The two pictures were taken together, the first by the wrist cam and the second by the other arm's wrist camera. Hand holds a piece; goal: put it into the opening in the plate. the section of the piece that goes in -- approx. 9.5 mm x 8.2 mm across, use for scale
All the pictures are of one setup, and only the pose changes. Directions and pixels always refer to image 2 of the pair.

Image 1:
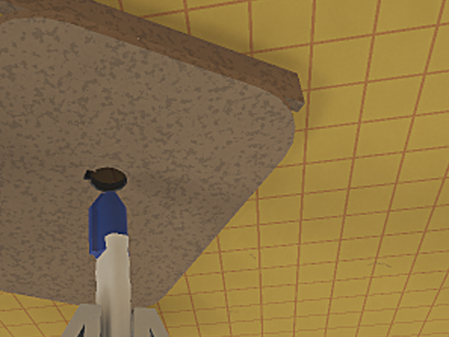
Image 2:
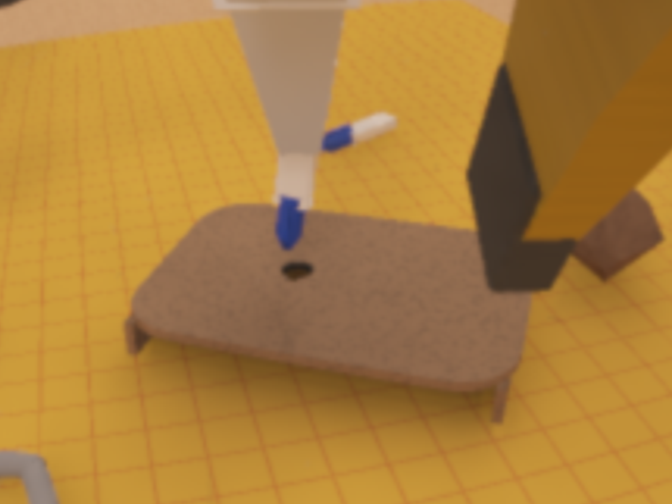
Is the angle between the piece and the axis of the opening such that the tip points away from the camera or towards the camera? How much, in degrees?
4° towards

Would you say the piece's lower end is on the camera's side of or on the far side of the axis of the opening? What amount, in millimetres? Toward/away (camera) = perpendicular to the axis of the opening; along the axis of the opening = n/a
1 mm to the far side

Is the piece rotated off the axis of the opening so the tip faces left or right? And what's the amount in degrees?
9° left

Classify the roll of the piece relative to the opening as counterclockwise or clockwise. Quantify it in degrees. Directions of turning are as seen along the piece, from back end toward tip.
2° clockwise
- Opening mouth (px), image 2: (297, 269)
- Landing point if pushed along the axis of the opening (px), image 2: (287, 268)

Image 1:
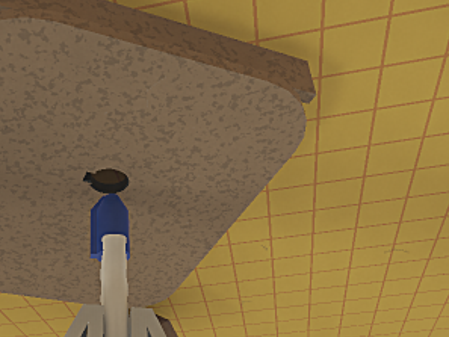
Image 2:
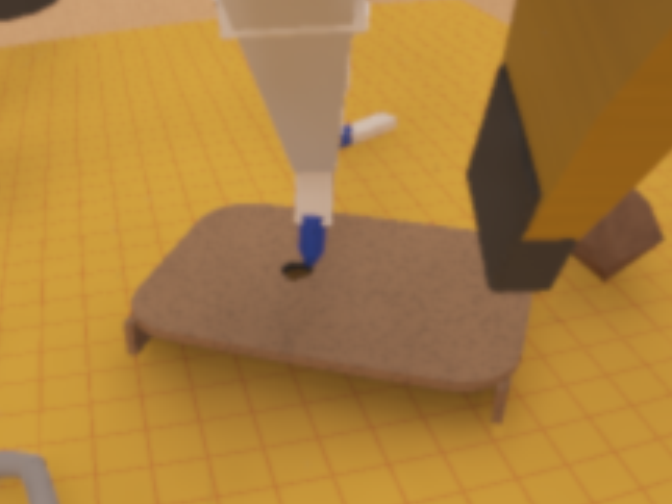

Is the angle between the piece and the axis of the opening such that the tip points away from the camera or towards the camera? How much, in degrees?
2° towards

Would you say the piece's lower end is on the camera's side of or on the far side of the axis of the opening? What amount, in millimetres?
1 mm to the far side

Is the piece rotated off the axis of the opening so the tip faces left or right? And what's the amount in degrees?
4° left

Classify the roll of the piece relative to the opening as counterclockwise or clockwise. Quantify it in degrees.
12° counterclockwise
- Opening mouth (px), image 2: (297, 269)
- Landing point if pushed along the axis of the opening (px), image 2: (310, 268)

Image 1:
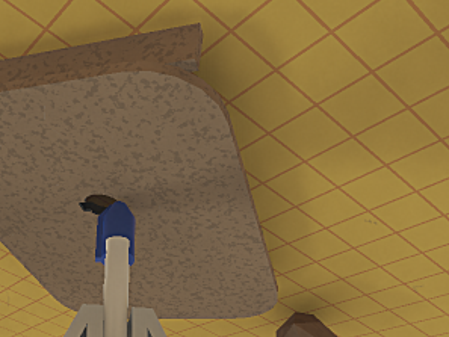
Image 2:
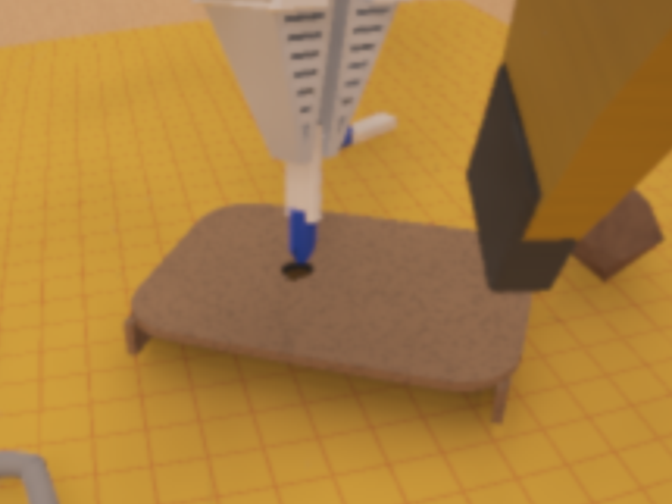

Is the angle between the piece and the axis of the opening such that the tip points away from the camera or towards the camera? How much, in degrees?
9° towards

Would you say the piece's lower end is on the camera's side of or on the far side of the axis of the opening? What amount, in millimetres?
5 mm to the far side

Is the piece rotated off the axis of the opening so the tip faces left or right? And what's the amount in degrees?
2° left

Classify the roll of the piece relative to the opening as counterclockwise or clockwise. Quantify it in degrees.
19° clockwise
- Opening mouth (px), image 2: (297, 269)
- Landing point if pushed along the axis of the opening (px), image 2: (302, 261)

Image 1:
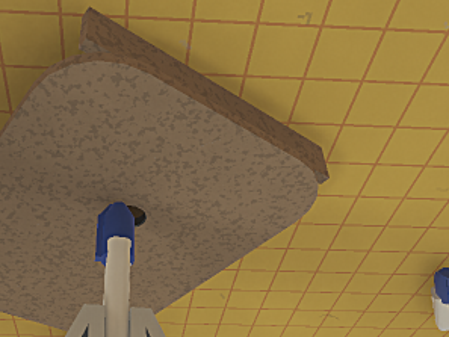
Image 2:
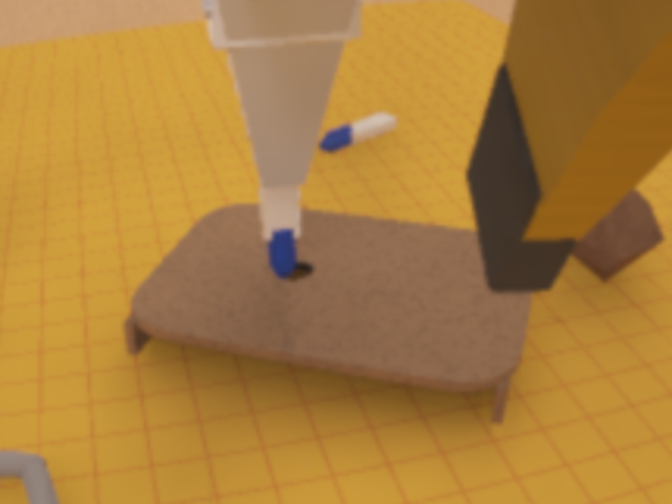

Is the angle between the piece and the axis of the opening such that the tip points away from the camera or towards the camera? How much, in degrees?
0°

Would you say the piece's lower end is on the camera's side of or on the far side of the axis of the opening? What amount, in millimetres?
3 mm to the camera's side

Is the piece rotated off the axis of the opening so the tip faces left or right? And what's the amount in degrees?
0°

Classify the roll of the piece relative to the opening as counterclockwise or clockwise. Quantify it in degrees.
27° counterclockwise
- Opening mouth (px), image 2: (297, 269)
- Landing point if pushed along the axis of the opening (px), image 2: (283, 276)
